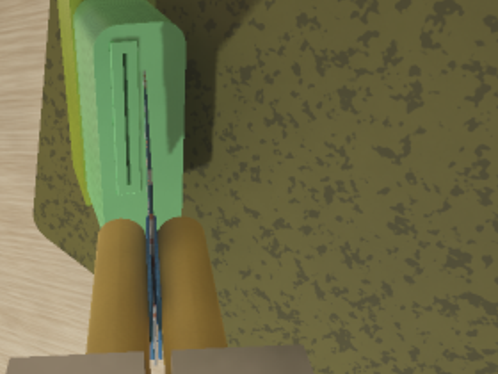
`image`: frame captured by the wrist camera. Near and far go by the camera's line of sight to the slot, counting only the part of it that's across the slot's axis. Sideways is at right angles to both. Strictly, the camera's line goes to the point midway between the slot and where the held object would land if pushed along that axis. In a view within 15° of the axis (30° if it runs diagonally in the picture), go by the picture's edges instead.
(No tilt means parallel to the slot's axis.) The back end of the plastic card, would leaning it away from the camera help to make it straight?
Yes
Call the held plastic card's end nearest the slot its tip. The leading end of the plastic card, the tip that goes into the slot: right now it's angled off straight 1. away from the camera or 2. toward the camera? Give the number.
1
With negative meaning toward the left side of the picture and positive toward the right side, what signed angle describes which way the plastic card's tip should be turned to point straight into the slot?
-11°
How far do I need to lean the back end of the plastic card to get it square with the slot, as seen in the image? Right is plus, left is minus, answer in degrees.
11°
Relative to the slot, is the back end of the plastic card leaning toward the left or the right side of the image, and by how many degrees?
Toward the left side, 11 degrees
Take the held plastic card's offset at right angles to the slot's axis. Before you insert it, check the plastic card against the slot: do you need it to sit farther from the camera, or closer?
Closer
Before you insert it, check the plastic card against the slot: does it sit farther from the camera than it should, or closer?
Farther
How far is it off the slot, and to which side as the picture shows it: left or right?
3.0 mm to the right
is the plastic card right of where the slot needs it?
yes
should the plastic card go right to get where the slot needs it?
no
